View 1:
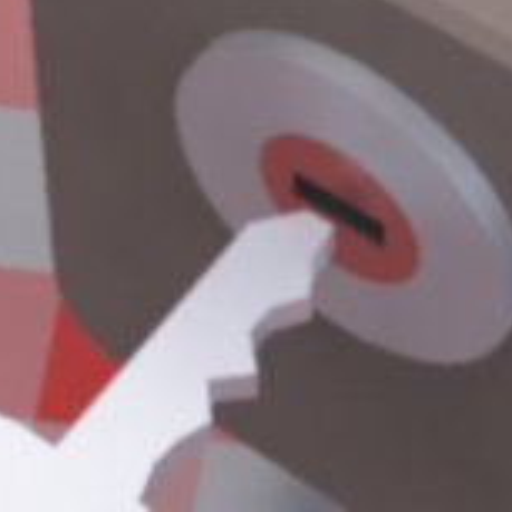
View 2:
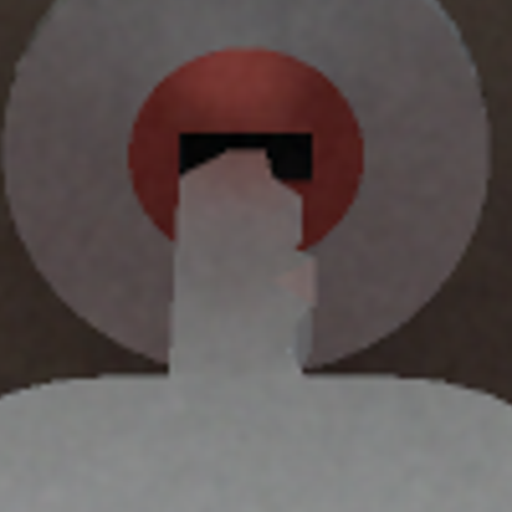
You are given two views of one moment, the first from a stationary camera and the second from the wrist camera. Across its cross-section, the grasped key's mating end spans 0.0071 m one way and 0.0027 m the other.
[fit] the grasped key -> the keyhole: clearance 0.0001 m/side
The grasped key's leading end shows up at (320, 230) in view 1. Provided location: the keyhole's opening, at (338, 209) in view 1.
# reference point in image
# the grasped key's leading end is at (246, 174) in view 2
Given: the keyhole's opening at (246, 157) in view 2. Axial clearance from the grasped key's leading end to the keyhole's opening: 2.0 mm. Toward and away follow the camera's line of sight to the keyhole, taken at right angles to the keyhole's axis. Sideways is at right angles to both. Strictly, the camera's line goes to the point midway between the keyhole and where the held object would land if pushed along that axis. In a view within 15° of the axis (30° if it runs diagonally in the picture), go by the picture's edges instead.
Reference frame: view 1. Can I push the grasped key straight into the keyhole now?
Yes. It's lined up and straight, so push it straight in.
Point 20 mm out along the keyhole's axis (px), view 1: (154, 425)
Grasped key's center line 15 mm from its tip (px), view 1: (182, 393)
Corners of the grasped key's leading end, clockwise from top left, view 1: (307, 210), (333, 226), (334, 249), (307, 233)
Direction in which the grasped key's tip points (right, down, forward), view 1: [0.58, -0.55, 0.60]
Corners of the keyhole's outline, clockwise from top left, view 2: (179, 133), (312, 133), (312, 181), (179, 181)
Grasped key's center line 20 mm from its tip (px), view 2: (246, 370)
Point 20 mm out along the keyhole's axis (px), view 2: (246, 344)
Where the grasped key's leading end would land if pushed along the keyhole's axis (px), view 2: (246, 157)
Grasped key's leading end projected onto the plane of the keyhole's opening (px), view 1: (338, 209)

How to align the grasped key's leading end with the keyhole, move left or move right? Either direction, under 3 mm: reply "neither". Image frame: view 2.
neither
